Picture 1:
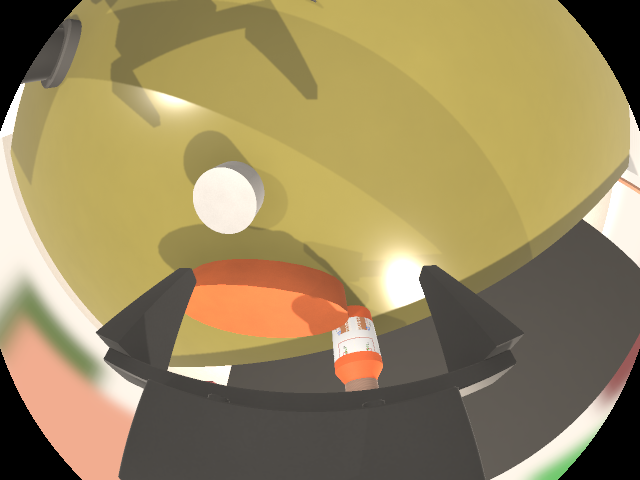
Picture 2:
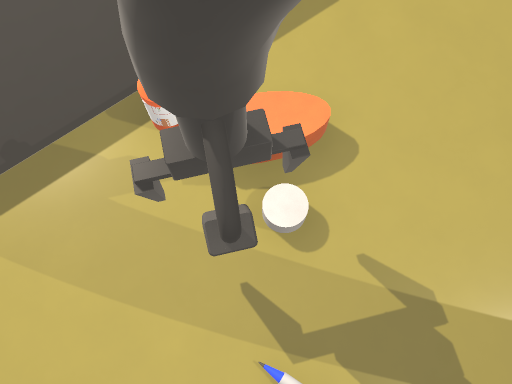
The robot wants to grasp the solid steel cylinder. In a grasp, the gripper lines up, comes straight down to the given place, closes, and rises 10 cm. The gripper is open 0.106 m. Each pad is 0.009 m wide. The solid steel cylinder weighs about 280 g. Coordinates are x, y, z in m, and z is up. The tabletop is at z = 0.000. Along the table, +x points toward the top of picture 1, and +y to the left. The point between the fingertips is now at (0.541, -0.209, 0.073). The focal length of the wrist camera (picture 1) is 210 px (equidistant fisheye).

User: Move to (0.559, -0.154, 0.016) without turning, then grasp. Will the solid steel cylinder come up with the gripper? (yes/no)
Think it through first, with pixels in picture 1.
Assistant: Open fingertips: (164, 202) and (303, 192)
Their height above the table: 0.016 m
Way in: clear.
The fingers overlap it by 0.006 m from their tips.
Width at the pads: 0.044 m
Once gripped, the pads press on it head-on.
Weight: about 280 g
Center of mass: (229, 196), 0.002 m horizontally from the middle of where it's gripped
The pads can hold that.
Answer: yes

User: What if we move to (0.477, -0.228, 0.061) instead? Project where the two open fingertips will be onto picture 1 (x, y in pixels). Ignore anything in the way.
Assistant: (259, 334) and (410, 328)

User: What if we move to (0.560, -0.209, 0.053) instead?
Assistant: (200, 219) and (413, 215)
